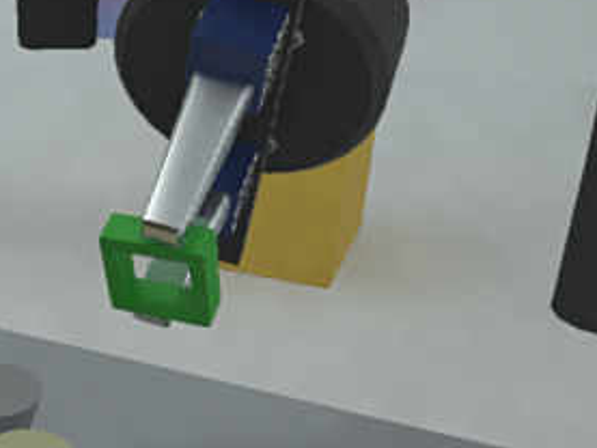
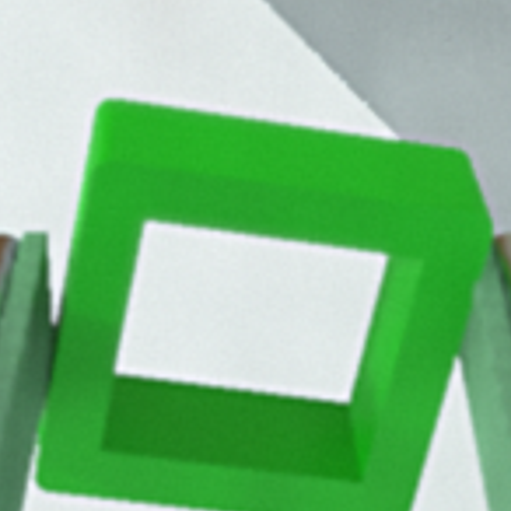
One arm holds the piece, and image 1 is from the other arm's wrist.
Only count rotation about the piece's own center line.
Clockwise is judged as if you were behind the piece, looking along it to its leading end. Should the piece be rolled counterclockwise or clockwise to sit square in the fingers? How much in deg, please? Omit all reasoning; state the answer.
counterclockwise, 11 deg
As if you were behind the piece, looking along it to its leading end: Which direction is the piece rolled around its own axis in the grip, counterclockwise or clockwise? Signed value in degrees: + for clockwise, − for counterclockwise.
11
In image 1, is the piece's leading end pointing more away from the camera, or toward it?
toward
